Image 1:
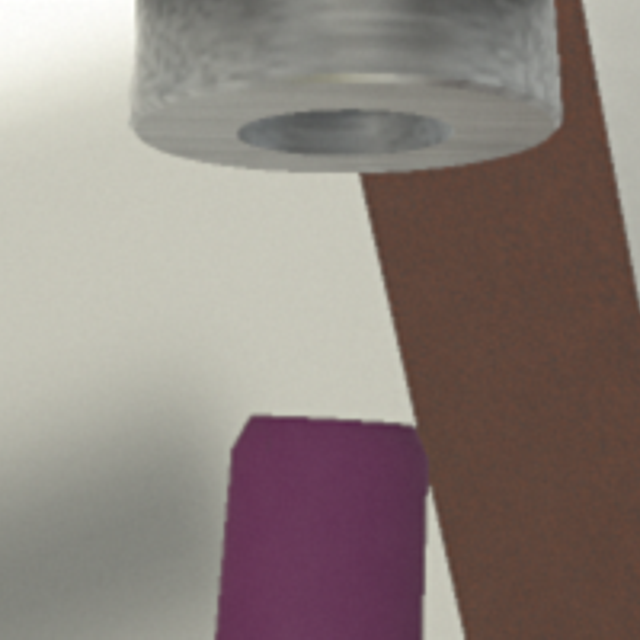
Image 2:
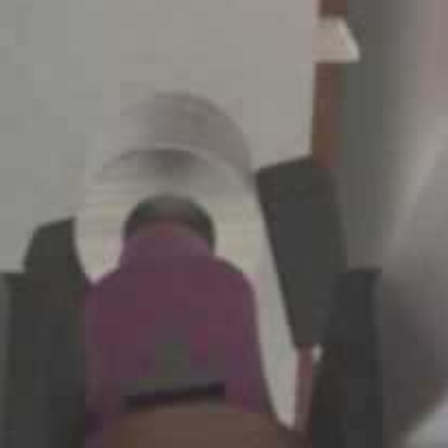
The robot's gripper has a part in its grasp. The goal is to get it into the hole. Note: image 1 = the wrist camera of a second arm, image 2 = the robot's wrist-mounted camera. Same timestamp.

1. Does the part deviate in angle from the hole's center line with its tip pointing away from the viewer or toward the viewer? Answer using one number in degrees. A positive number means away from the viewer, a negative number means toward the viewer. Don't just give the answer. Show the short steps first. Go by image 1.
Tip at (332, 420)
10 mm back along its center line: (320, 611)
If it were straight, that would be at (332, 611)
The difference has a component of 0.2 px toward the viewer
At about 1.99 px/mm, that's 0.2 / 1.99 = 0.1 mm
Its rear end leans asin(0.1 / 10) = 1° that way, so its tip points away from the viewer
Answer: 1
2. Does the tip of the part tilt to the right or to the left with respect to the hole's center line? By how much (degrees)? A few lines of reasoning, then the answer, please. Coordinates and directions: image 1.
Tip at (332, 420)
10 mm back along its center line: (320, 611)
If it were straight, that would be at (332, 611)
The difference has a component of 11.8 px to the left
At about 17.77 px/mm, that's 11.8 / 17.77 = 0.7 mm
Its rear end leans asin(0.7 / 10) = 4° that way, so its tip points to the right
Answer: Right, 4°
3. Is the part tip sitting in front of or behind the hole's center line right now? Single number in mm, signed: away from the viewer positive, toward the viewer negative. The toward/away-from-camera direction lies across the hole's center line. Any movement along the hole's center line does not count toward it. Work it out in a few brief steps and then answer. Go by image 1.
Image 1: tip at (332, 420), hole at (345, 134)
Image 2: tip at (165, 261), hole at (169, 240)
Let g be the gap along the axis, d the offset away from image 1's camera, and s the offset to the right in image 1
s ≈ -0.9 mm
In image 1 it looks 16.6 mm out along the axis: 0.98 g + 0.21 d = 16.6
In image 2 it looks 2.6 mm out along the axis: 0.41 g - 0.87 d + 0.26 s = 2.6
Solving: g = 16.0 mm, d = 4.3 mm
Answer: 4.3
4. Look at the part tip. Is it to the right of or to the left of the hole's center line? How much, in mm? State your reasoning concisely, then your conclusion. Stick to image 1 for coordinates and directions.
Tip at (332, 420), hole at (345, 134)
Gap along the axis ≈ 16.1 mm
Pushed straight in, it lands at (331, 149)
Its miss has a component of 14.4 px to the left
Scale that way ≈ 16.04 px/mm
Offset = 14.4 / 16.04 = 0.9 mm
Answer: Left, 0.9 mm
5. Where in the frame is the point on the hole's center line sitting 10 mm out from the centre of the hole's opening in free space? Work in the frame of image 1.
(346, 306)
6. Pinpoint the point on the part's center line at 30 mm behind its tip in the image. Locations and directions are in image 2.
(180, 396)
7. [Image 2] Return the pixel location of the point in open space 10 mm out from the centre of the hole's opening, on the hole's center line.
(168, 272)
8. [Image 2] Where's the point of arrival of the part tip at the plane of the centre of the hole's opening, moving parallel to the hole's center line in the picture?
(167, 209)
